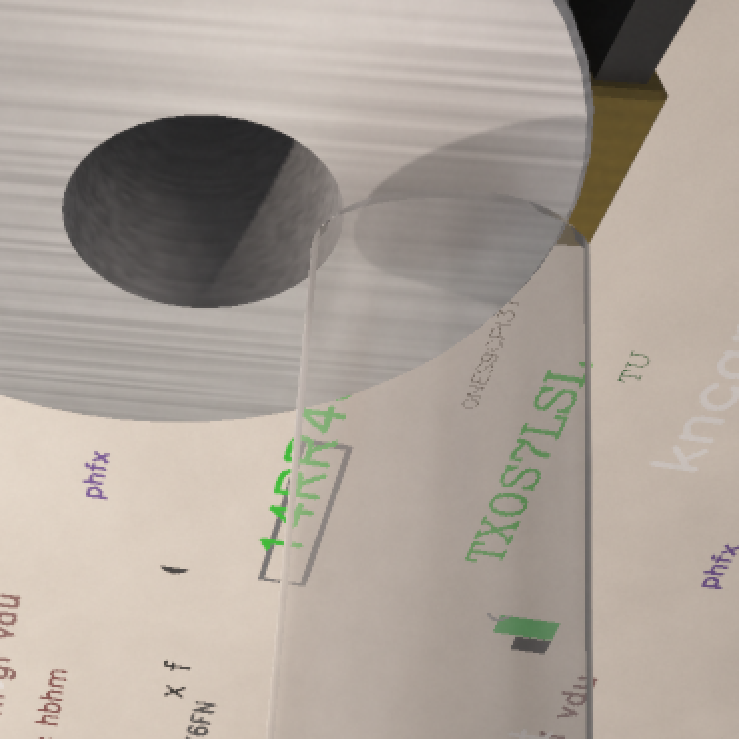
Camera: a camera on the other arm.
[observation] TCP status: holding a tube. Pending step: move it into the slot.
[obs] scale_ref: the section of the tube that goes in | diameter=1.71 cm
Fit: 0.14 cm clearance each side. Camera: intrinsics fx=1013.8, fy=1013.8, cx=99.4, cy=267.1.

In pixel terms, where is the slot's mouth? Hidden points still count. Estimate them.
(200, 221)
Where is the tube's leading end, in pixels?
(445, 239)
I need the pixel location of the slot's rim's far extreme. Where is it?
(216, 307)
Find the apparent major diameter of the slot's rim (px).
280
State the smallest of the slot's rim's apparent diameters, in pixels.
192
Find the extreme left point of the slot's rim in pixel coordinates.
(65, 231)
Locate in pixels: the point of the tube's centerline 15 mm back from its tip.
(435, 468)
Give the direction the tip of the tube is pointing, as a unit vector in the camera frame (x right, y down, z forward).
[0.15, -0.93, 0.33]
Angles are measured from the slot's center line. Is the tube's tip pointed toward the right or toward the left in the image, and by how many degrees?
Toward the right, 8.1°
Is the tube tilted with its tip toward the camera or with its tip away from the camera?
It's tilted 19.5° with its tip toward the camera.
